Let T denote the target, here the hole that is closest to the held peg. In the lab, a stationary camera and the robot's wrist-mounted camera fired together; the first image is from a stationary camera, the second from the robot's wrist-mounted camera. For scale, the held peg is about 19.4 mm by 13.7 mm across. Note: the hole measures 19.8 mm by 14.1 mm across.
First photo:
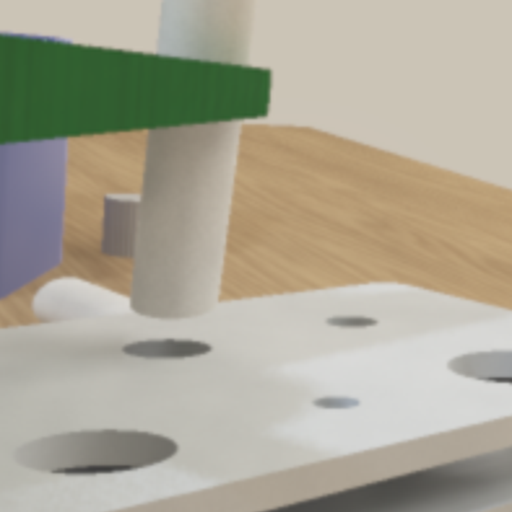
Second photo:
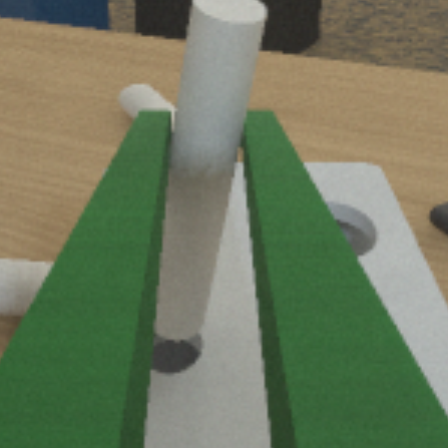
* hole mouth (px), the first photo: (167, 348)
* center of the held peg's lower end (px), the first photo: (174, 303)
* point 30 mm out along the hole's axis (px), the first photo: (177, 196)
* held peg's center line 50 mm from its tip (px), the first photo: (204, 49)
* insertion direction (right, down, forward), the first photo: [-0.08, 0.97, 0.21]
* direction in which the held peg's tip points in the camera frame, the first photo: [-0.14, 0.92, 0.38]
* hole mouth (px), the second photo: (171, 344)
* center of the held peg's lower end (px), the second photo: (175, 309)
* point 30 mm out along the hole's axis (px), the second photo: (168, 225)
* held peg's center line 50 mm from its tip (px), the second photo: (211, 107)
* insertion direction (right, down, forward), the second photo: [0.01, 0.94, 0.33]
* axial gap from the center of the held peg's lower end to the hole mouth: 9.2 mm
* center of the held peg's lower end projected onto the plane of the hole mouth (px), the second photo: (175, 344)
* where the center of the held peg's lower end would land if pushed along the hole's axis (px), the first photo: (170, 349)
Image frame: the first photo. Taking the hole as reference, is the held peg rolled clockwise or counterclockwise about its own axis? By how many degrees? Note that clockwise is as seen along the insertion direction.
counterclockwise, 1 degree
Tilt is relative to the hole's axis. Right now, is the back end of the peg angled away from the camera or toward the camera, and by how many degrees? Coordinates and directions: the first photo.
Toward the camera, 10 degrees
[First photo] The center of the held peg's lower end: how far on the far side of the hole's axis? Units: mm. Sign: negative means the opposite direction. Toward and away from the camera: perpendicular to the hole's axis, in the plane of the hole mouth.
-0.8
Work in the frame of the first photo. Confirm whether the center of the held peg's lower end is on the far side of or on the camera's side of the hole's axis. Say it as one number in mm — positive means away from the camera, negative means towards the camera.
-0.8
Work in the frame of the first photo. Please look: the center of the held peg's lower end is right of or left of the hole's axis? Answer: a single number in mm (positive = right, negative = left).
0.7
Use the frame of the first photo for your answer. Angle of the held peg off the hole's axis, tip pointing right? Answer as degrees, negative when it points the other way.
-3
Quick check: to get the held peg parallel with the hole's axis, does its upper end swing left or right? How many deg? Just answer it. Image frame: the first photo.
left, 3 degrees
